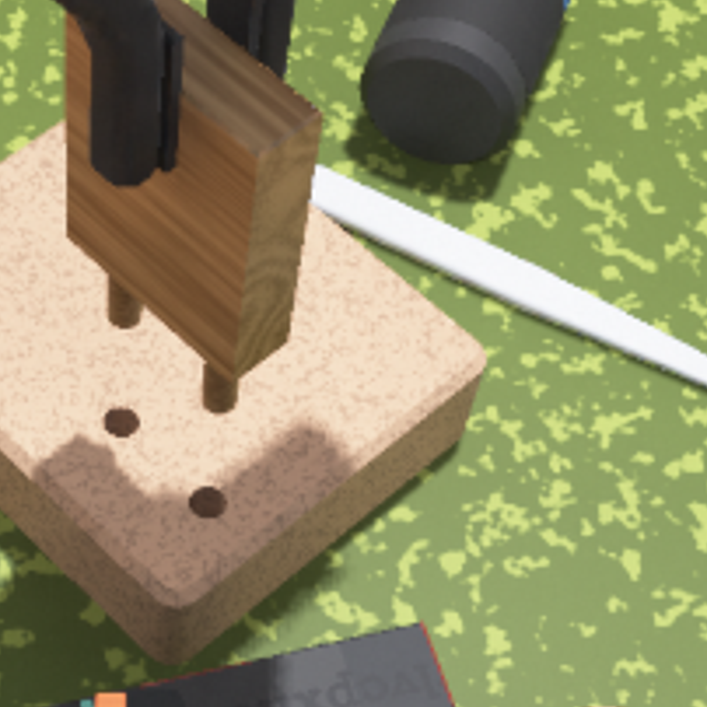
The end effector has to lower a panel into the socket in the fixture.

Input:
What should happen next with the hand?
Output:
It's lined up and straight, so push it straight in.
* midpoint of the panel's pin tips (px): (171, 359)
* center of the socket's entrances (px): (164, 461)
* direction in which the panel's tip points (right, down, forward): [-0.03, 0.48, 0.88]
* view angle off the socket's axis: 33.0 deg
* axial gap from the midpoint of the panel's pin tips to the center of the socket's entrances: 24.2 mm
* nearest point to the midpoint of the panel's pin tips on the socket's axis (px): (171, 359)
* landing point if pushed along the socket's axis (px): (164, 461)
